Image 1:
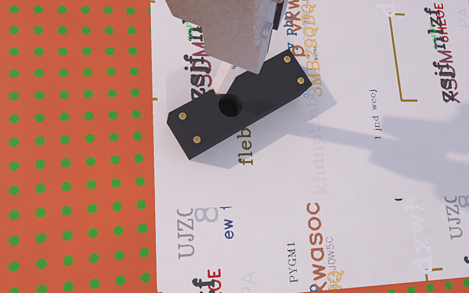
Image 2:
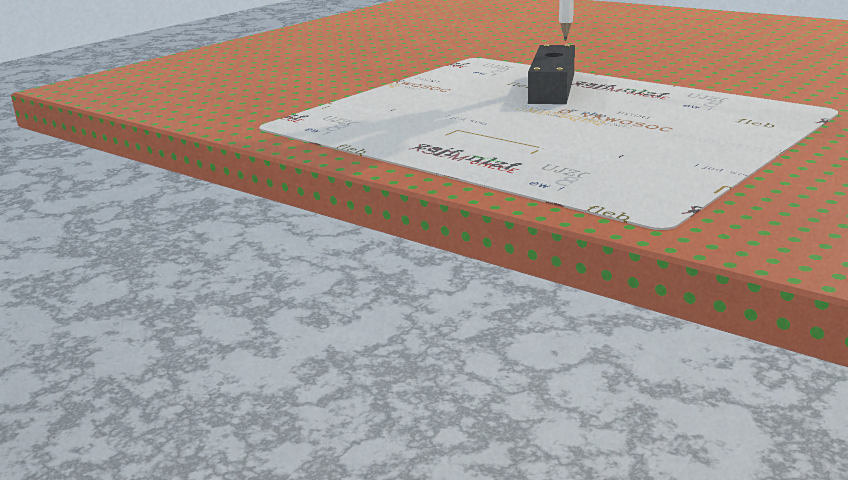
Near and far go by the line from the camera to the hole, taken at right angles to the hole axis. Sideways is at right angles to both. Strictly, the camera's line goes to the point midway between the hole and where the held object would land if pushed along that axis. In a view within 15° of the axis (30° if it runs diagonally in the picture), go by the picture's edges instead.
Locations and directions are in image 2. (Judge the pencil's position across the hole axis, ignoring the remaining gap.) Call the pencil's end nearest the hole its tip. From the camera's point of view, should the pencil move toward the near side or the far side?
Toward the near side.
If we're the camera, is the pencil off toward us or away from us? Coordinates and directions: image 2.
away from us
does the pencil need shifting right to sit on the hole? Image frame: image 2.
no
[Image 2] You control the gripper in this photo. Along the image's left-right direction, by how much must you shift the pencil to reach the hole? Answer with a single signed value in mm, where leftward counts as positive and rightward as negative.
+8.0 mm
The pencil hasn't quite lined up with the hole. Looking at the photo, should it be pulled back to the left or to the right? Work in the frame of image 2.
It should be pulled back to the left.
